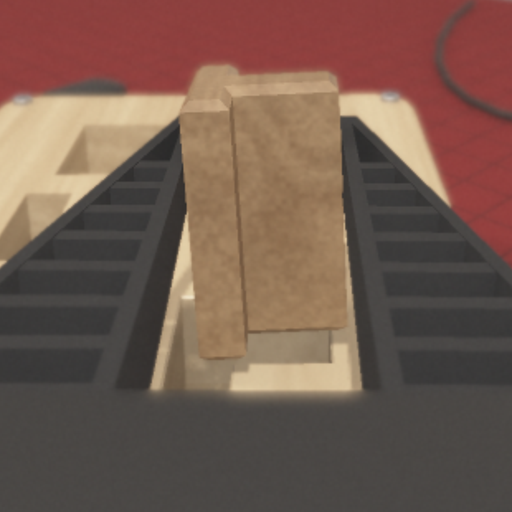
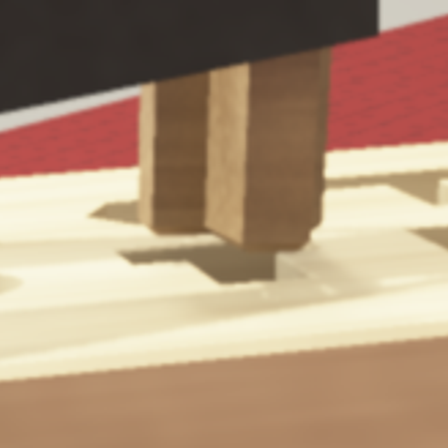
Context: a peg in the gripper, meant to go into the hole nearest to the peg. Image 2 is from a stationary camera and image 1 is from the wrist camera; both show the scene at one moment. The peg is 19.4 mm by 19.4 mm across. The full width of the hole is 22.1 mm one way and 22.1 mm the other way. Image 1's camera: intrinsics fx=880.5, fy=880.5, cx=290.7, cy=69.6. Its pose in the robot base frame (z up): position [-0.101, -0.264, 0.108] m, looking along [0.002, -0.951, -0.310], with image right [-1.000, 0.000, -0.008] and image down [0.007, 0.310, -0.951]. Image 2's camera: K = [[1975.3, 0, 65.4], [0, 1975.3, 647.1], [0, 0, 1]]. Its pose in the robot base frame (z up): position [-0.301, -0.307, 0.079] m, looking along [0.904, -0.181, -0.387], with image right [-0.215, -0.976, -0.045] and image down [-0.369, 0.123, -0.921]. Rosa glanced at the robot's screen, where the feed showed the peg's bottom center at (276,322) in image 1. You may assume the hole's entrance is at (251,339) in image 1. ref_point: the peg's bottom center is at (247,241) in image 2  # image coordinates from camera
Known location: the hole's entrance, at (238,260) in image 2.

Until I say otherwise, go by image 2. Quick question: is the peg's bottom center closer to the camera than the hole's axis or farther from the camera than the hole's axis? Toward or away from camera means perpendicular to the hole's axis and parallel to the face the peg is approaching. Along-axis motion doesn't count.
closer
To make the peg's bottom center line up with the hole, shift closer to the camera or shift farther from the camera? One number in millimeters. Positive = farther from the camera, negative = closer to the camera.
3.4
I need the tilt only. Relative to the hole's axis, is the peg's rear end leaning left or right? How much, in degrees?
right, 3°
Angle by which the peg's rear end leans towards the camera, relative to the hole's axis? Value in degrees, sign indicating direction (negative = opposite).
-3
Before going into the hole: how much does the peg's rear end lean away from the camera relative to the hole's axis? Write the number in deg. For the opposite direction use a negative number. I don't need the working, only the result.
3
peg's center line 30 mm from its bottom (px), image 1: (264,116)
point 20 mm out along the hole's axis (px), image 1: (247,210)
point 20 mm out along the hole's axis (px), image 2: (236,70)
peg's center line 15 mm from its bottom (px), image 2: (253,95)
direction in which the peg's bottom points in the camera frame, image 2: [-0.01, 0.94, 0.34]
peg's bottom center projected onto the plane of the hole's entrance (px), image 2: (247,266)
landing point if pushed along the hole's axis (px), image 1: (276,339)
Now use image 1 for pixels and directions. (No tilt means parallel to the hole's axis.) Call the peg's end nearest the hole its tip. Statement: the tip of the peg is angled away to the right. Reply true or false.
true
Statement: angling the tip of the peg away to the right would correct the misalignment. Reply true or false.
false
